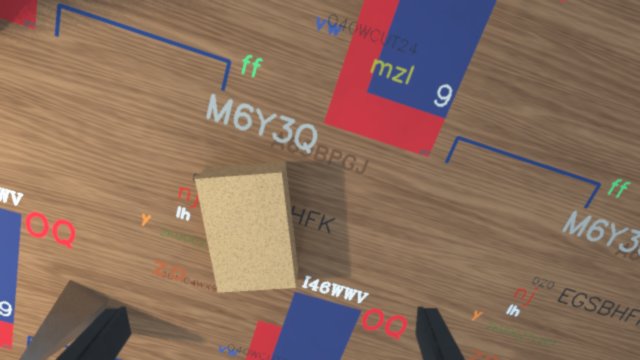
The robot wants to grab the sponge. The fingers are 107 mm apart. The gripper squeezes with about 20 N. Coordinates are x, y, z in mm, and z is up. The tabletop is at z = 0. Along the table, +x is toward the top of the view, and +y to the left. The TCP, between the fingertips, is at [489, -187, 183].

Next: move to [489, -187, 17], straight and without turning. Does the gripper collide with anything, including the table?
Yes.

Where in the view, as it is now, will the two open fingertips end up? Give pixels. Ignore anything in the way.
[231, 175] and [369, 174]

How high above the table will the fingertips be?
17 mm

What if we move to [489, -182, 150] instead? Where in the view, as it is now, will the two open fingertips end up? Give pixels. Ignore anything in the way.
[151, 271] and [387, 270]

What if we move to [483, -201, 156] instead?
[190, 289] and [433, 288]

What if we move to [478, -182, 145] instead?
[160, 285] and [386, 285]

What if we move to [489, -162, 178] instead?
[71, 310] and [347, 309]

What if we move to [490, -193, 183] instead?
[144, 317] and [432, 316]

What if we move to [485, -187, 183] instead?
[131, 327] and [415, 327]
